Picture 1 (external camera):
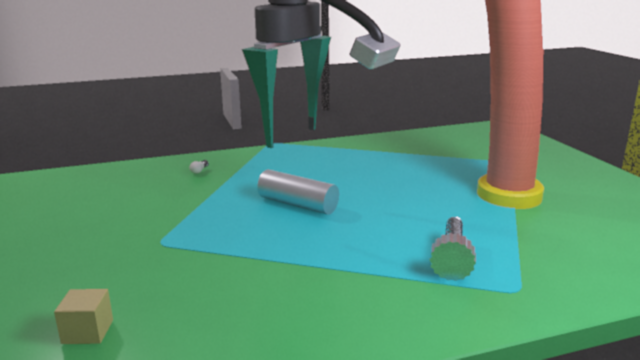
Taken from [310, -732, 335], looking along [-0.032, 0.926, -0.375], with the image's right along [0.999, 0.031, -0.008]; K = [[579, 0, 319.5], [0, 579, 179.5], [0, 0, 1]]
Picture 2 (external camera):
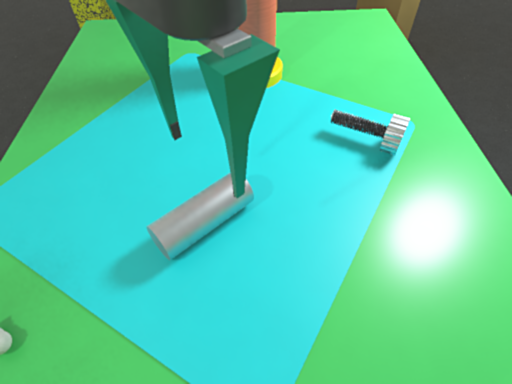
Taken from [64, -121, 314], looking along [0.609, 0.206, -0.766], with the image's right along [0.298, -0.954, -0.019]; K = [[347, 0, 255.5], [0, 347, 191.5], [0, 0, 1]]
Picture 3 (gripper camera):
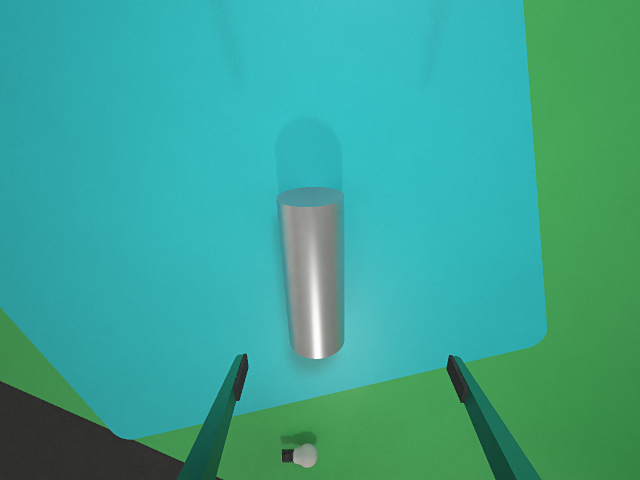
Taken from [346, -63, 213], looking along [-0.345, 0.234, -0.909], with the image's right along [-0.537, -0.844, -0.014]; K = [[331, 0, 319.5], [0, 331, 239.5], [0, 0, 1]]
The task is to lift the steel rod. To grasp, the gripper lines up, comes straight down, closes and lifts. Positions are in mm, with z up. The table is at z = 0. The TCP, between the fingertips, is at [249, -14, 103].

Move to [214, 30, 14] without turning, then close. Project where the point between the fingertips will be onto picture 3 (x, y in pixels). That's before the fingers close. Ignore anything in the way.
[313, 324]

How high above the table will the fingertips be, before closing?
14 mm

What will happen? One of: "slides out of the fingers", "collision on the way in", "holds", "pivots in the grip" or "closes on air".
pivots in the grip

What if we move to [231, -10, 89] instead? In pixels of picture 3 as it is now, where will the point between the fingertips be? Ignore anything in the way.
[358, 366]

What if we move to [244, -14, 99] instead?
[352, 361]
